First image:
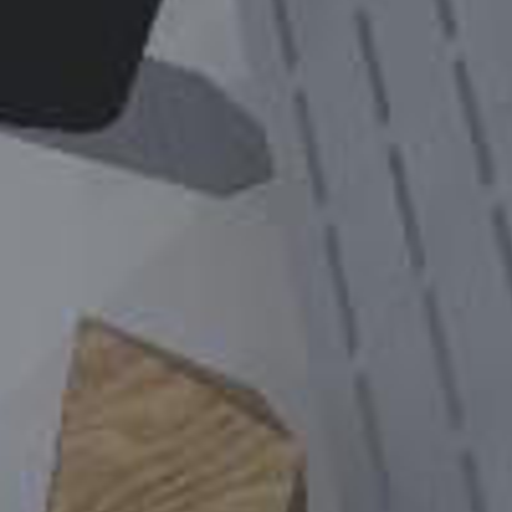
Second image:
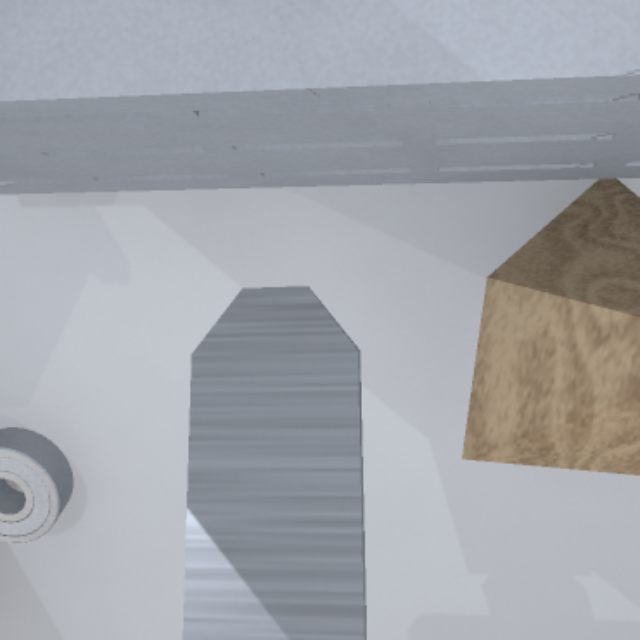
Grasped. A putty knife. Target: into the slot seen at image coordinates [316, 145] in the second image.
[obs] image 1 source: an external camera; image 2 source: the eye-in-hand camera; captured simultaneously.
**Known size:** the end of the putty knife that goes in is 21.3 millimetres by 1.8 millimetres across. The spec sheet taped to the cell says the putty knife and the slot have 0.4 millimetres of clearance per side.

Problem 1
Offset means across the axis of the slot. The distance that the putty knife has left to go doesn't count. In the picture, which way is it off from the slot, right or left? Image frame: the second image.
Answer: left
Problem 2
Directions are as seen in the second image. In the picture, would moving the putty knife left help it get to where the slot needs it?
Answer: No
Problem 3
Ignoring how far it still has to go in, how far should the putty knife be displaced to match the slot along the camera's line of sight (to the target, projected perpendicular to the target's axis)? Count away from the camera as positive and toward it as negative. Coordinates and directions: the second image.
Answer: -4.1 mm
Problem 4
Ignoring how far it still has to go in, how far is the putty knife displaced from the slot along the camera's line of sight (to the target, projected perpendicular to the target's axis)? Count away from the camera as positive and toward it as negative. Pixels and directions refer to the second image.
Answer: +4.1 mm
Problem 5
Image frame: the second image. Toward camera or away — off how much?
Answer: 4.1 mm away from the camera.
